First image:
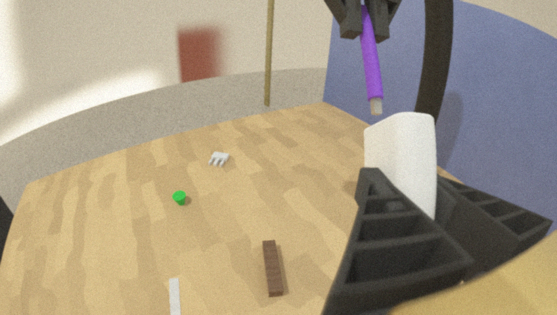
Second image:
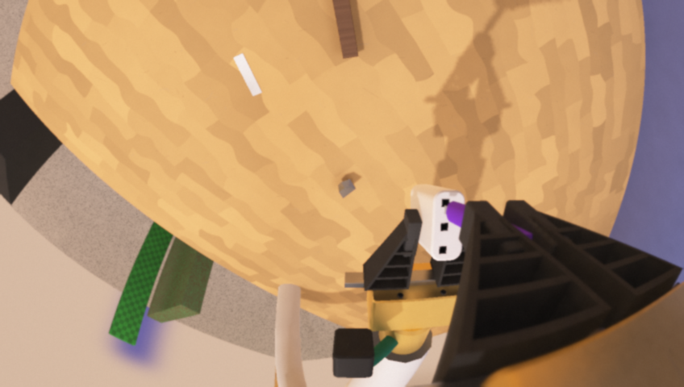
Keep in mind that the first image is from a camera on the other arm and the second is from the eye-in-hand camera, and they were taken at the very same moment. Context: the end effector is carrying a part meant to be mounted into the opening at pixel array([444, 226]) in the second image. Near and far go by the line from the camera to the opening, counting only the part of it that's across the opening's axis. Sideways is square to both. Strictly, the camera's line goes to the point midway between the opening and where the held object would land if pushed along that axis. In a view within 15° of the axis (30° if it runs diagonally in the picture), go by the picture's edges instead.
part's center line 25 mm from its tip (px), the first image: (371, 68)
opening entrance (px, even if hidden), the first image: (390, 123)

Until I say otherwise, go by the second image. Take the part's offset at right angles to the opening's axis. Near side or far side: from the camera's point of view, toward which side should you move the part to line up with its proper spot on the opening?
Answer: Far side

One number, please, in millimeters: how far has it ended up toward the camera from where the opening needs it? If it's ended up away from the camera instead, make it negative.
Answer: +6 mm

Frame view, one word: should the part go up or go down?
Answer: down
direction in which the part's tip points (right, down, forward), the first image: [-0.01, 1.00, -0.06]

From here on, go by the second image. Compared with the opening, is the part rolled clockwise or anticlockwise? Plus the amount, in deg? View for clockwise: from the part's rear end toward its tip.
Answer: Can't tell exactly from this view: somewhere between 19° clockwise and 12° anticlockwise. A closer look or another angle would help.

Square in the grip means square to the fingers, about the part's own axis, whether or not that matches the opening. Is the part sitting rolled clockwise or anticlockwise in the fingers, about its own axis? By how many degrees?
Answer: Unclear from this view: probably between 18° clockwise and 13° anticlockwise. I'd look again from closer, or from another side.
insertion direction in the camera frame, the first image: [-0.01, 1.00, -0.06]
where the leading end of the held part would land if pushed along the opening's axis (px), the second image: (443, 207)
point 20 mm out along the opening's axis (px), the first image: (386, 80)
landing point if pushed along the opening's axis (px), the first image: (377, 127)
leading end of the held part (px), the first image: (376, 114)
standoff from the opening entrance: 7 mm
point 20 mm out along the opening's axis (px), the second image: (458, 235)
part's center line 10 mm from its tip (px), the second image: (454, 212)
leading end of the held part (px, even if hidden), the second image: (447, 209)

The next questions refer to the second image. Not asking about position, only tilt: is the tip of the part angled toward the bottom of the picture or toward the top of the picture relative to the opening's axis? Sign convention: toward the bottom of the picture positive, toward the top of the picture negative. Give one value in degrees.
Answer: 0
